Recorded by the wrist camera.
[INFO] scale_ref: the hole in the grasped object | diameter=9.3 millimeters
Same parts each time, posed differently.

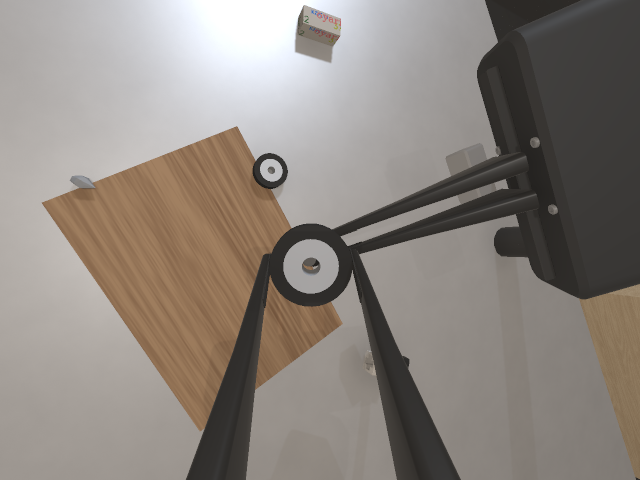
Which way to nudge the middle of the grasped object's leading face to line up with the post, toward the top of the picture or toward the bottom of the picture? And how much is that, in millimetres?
0 mm
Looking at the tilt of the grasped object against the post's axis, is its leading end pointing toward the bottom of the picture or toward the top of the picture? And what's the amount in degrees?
0°
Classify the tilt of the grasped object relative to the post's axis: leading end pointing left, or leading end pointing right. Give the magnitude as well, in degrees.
0°
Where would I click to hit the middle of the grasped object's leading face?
(310, 261)

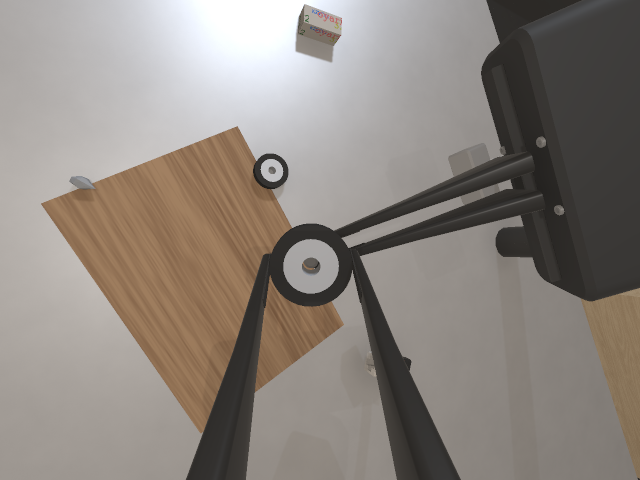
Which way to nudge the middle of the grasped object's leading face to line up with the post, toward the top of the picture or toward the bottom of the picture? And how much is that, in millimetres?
0 mm
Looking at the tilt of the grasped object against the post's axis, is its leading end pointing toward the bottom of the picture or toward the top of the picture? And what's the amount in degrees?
0°
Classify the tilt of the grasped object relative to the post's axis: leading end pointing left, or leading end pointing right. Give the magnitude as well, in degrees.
0°
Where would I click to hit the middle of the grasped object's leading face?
(310, 261)

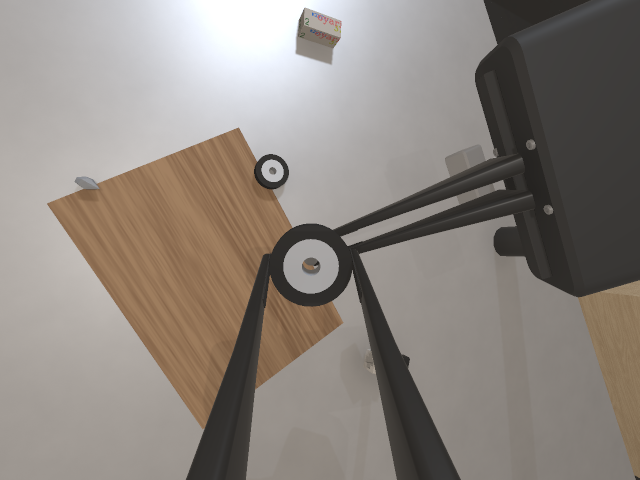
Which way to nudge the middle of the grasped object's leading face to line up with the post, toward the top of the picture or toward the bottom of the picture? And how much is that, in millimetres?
0 mm
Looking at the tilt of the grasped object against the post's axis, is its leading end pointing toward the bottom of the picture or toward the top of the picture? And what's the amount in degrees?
0°
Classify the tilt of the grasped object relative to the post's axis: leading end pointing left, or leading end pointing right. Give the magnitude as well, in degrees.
0°
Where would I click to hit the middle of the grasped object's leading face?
(310, 261)

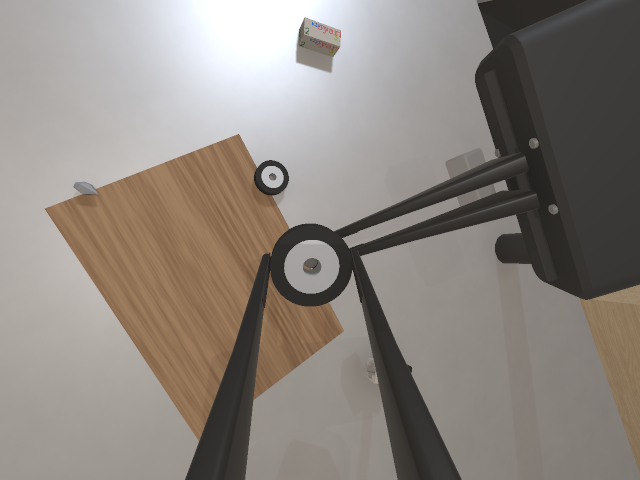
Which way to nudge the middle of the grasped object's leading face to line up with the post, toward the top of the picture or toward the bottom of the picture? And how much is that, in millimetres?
0 mm
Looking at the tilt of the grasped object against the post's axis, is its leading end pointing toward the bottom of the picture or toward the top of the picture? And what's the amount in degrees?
up, 3°
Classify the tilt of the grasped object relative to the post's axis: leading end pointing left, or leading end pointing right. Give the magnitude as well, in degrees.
left, 5°
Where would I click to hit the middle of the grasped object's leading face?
(309, 261)
